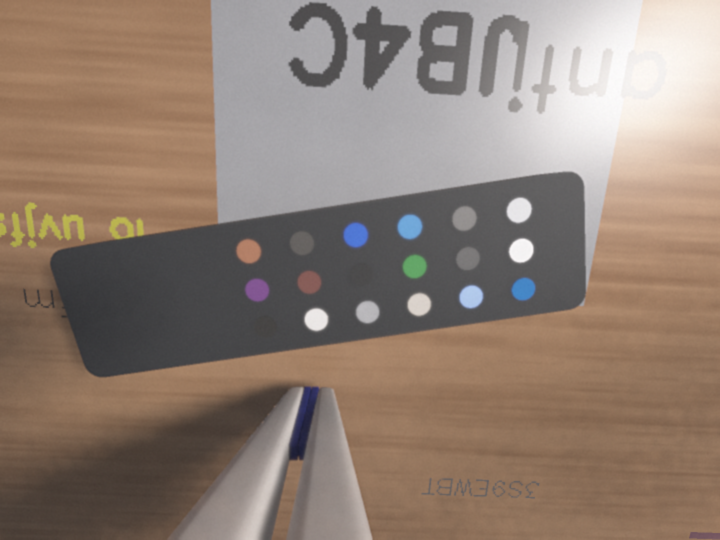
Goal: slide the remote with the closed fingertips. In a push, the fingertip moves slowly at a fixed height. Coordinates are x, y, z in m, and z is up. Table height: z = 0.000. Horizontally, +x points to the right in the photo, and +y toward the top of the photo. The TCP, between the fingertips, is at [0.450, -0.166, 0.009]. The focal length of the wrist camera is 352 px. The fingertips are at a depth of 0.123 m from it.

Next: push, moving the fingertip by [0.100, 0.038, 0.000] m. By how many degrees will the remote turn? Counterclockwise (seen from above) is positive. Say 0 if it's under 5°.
0

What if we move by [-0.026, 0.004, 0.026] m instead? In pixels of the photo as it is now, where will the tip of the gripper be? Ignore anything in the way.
[205, 430]
